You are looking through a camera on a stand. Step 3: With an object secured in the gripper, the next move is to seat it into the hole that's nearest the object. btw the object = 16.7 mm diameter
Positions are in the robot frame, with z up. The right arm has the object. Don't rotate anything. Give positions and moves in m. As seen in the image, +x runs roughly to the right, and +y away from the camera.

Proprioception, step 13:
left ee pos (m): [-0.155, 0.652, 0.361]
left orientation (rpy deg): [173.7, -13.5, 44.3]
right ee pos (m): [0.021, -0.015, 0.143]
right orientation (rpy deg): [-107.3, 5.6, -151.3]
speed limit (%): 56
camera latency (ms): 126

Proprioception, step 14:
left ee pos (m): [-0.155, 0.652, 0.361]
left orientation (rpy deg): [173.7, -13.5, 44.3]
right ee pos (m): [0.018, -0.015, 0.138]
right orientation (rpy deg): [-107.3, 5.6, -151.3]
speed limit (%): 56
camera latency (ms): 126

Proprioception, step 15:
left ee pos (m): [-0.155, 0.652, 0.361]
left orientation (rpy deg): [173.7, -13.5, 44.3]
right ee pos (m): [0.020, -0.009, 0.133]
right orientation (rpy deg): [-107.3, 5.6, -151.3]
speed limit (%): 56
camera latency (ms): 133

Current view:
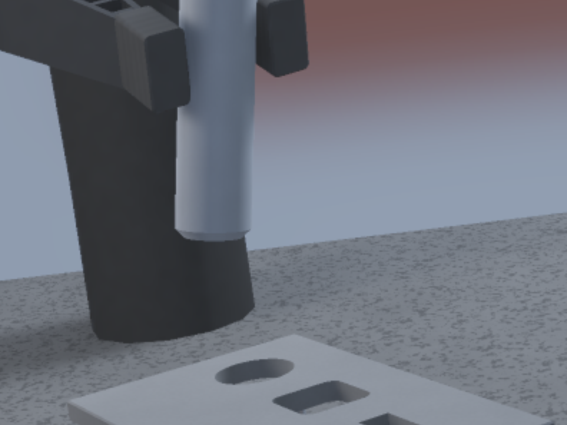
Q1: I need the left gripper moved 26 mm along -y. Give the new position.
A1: [-0.155, 0.626, 0.361]
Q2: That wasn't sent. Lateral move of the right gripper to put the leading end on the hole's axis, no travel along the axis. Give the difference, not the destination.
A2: [0.004, 0.005, 0.000]
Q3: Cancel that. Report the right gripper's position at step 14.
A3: [0.018, -0.015, 0.138]
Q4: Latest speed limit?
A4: 56%
